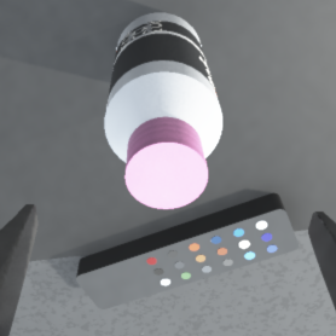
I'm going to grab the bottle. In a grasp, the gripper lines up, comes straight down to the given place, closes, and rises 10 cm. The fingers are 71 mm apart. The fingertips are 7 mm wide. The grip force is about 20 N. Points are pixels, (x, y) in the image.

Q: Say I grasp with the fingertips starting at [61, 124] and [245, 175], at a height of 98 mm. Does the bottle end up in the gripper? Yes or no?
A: Yes
